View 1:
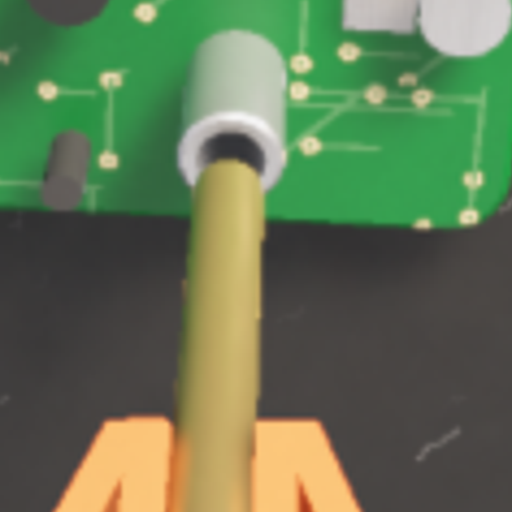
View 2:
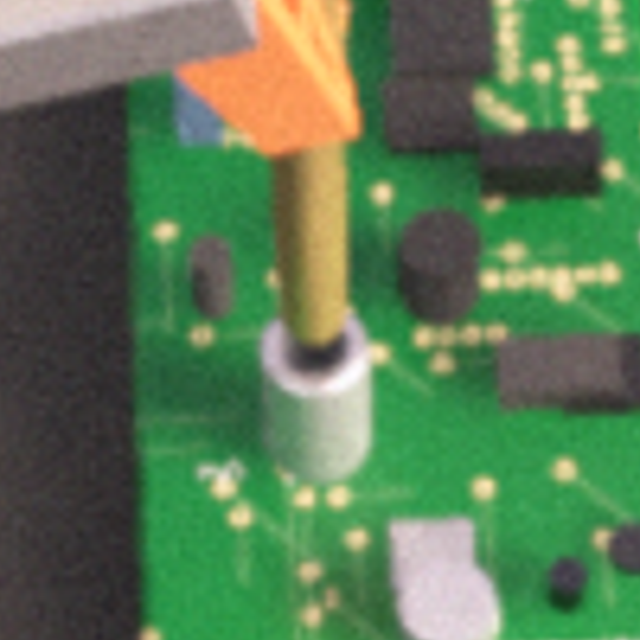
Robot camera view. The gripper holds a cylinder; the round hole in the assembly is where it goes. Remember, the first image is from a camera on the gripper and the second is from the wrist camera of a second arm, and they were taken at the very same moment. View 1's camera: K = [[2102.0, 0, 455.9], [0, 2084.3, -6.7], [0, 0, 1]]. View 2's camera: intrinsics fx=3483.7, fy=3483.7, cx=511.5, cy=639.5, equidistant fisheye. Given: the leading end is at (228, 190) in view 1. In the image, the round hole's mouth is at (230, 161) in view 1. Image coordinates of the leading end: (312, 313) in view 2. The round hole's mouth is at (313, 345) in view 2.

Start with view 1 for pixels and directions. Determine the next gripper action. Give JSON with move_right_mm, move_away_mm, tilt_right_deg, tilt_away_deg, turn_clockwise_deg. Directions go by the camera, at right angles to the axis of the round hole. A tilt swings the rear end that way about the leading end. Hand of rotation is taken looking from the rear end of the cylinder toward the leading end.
{"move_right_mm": 0.1, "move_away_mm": 0.1, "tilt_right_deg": 0, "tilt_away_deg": 0, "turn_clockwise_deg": 0}
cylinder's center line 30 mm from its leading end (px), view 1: (215, 420)
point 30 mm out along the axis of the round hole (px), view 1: (217, 378)
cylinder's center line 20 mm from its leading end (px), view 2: (307, 174)
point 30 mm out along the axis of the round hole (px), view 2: (305, 135)
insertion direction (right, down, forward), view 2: [-0.03, 0.44, 0.90]
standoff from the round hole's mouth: 0.0048 m
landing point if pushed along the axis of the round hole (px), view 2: (314, 344)
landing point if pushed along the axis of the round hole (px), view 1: (230, 160)
